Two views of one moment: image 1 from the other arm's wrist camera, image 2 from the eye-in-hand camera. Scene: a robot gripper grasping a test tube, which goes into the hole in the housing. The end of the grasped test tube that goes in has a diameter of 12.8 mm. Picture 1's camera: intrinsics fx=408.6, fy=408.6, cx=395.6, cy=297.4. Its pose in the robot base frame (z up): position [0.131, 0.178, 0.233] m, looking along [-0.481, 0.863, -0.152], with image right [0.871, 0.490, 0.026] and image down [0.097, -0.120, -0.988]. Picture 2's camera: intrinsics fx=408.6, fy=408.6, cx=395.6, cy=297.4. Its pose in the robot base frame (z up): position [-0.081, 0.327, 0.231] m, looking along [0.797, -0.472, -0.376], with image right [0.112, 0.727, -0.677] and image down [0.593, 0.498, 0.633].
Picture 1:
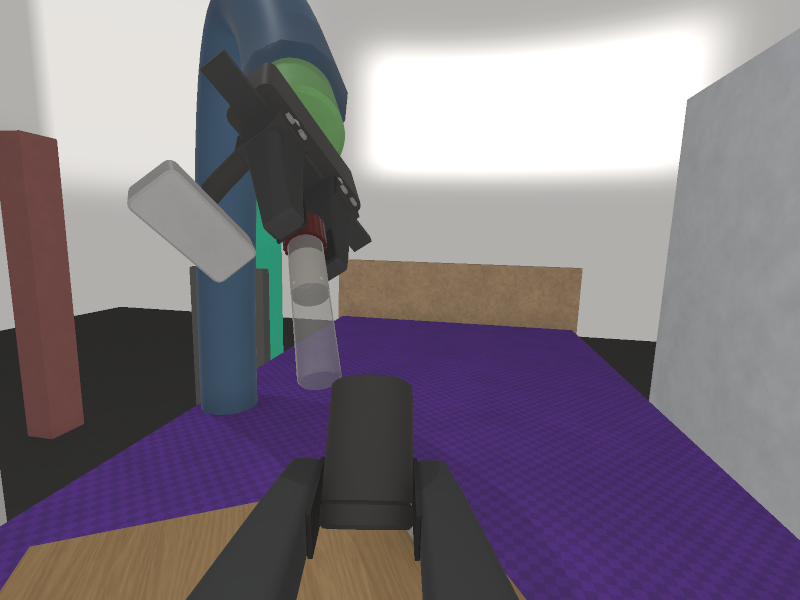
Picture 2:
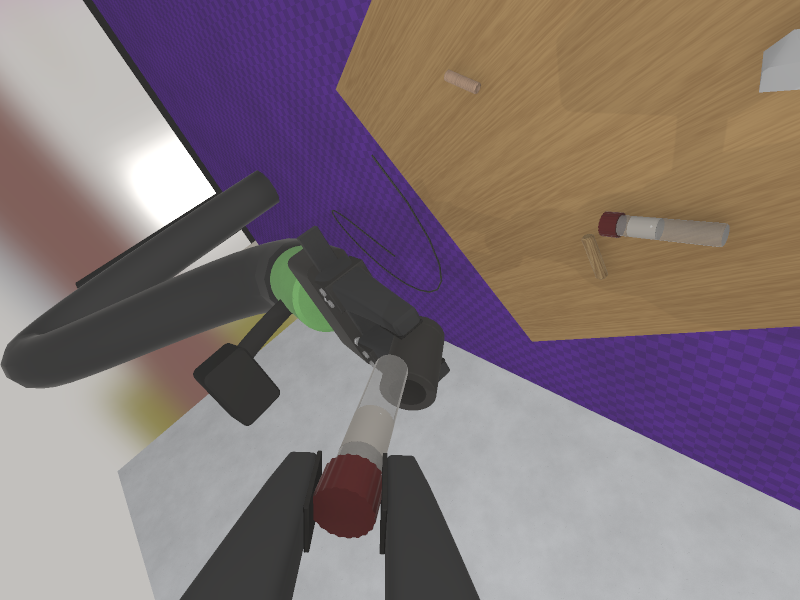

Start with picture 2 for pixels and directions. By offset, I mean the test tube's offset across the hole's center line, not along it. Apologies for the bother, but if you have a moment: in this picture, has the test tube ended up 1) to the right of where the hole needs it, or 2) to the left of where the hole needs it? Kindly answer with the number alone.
2
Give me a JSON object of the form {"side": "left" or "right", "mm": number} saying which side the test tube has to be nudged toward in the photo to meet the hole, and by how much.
{"side": "right", "mm": 8}
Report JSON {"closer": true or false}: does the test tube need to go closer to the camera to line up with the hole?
{"closer": false}
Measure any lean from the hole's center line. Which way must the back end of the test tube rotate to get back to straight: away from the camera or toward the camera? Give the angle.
Away from the camera, 14.7°
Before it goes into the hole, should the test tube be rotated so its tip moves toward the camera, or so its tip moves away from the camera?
It should be rotated so its tip moves toward the camera.
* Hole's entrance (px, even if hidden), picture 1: (372, 386)
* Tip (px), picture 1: (319, 381)
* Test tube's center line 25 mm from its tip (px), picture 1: (312, 311)
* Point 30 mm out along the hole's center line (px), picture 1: (376, 294)
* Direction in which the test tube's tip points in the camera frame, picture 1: [0.21, 0.79, -0.58]
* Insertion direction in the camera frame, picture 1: [-0.02, 0.88, -0.48]
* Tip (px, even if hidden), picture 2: (391, 368)
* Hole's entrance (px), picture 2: (407, 392)
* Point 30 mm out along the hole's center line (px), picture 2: (392, 460)
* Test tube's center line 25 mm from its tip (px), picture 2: (377, 409)
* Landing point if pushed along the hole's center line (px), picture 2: (392, 365)
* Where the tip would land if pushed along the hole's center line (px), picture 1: (319, 386)
